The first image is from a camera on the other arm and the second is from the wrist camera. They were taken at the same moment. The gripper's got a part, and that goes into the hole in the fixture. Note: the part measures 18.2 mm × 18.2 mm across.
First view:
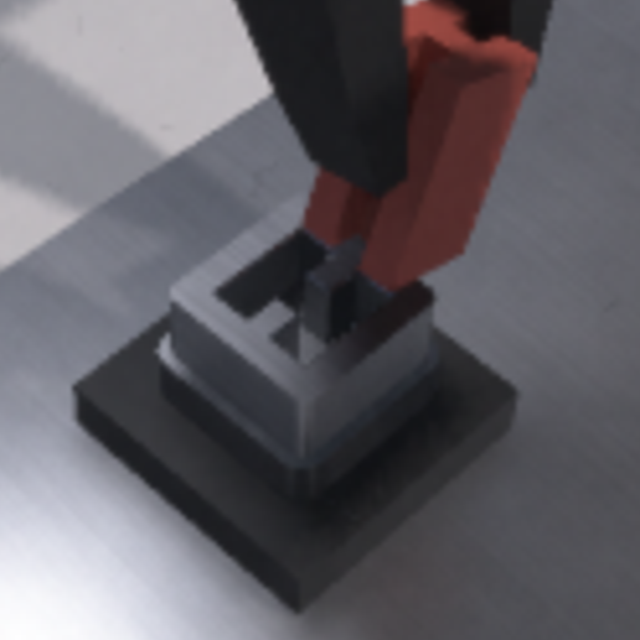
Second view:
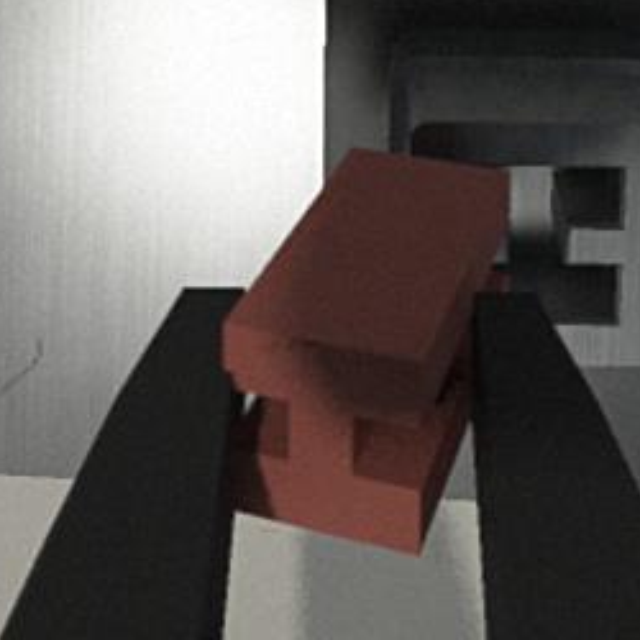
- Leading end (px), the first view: (382, 239)
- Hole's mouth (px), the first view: (303, 293)
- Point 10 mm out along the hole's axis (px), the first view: (306, 250)
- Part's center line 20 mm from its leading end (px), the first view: (420, 133)
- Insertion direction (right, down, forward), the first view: [-0.02, 0.50, 0.86]
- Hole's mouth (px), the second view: (537, 245)
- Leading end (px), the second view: (428, 235)
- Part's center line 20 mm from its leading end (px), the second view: (376, 334)
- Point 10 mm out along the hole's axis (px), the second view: (548, 293)
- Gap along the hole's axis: 5.6 mm
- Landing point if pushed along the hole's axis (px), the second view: (426, 211)
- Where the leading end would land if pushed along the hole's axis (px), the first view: (380, 263)

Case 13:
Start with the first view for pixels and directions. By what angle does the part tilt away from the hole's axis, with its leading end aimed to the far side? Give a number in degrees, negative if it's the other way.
-13

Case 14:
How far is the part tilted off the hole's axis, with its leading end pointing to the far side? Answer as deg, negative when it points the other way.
-13

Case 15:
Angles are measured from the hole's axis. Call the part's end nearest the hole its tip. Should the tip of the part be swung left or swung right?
It should be swung right.

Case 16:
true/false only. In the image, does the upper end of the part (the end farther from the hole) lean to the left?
false

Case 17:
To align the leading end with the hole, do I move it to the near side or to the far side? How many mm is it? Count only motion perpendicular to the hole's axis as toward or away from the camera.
7.4 mm to the near side

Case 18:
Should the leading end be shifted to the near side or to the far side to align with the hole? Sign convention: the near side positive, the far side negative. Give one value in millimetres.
7.4

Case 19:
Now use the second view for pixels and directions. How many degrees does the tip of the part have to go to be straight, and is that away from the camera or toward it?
3°, toward the camera

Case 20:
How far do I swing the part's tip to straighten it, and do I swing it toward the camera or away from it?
3°, toward the camera
